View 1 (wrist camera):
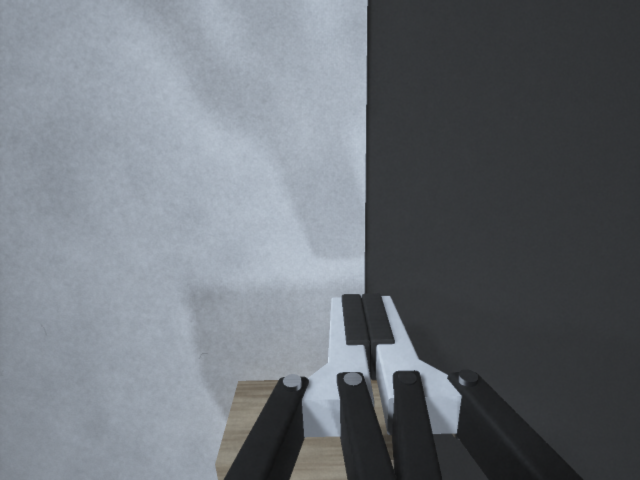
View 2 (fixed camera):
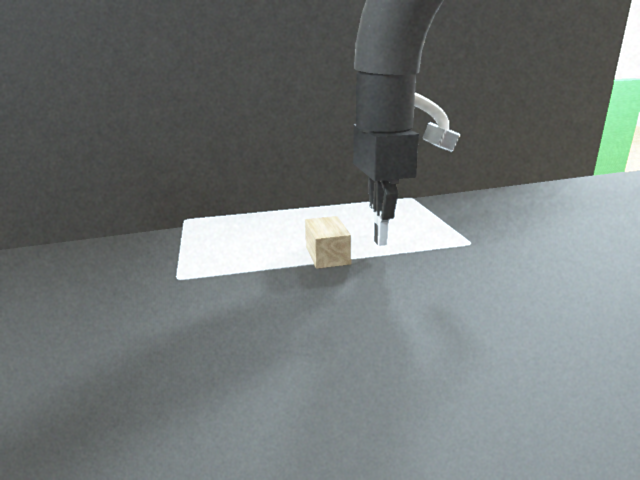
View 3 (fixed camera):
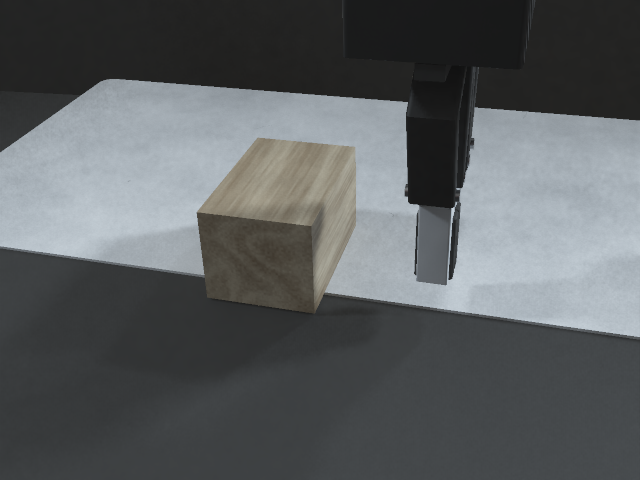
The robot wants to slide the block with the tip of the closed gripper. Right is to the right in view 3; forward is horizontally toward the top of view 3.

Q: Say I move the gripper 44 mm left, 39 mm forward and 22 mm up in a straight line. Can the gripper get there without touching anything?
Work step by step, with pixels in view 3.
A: Path of the gripper's tip: (435, 268) to (324, 178)
Height above the table: 17 mm to 39 mm
After 46 mm, a finger hits the block at (334, 182).
Answer: No.
